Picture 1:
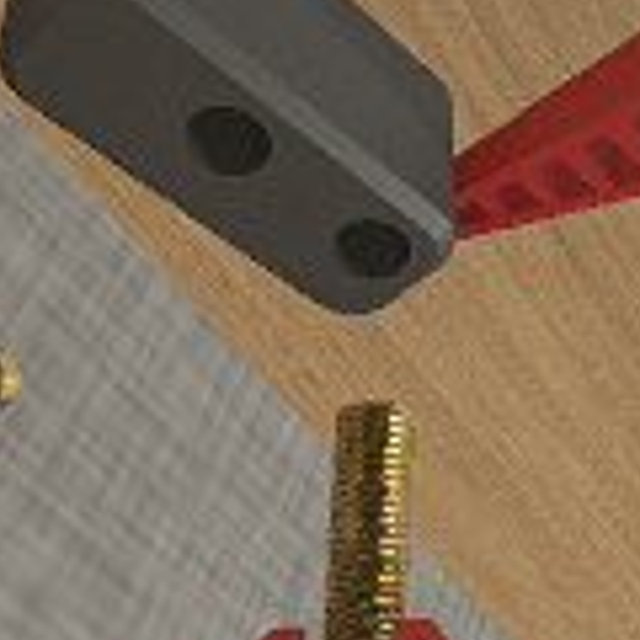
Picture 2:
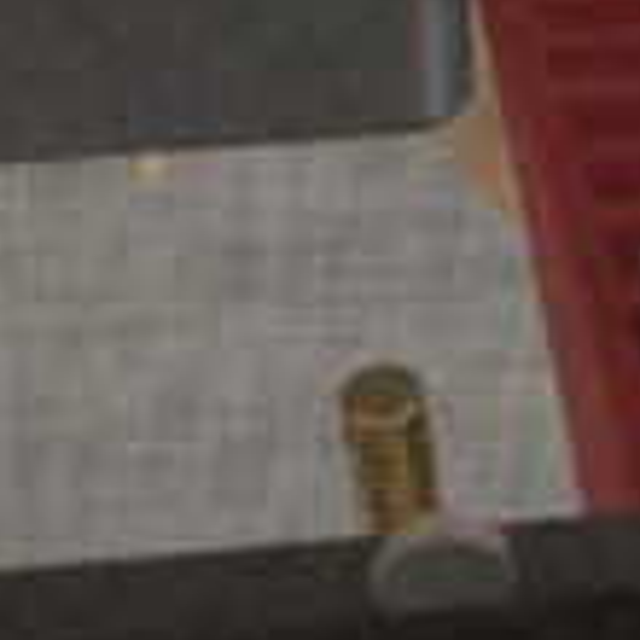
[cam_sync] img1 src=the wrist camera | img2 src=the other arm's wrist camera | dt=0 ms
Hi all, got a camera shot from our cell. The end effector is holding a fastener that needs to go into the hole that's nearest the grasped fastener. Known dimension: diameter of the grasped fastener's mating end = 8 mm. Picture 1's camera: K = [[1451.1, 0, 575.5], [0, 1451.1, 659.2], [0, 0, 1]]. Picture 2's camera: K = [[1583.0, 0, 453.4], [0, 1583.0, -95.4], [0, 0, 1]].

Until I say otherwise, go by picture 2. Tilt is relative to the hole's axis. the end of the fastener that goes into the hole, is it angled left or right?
left

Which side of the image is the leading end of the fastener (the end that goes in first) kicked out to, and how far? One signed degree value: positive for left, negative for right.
4°

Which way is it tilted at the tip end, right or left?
left

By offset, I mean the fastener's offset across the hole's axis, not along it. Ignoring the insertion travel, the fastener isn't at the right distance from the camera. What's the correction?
Move it farther from the camera.

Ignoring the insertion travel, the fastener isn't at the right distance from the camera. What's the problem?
It's too close to the camera.

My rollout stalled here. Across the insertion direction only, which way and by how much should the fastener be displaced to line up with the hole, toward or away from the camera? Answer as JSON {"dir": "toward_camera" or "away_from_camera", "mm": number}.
{"dir": "away_from_camera", "mm": 2}

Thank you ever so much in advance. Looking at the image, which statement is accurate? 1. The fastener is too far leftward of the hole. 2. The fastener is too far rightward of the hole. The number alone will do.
1

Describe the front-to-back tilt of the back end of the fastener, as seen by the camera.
Leaning away from the camera

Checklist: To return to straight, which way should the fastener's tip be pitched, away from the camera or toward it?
The tip should be pitched 7° away from the camera.
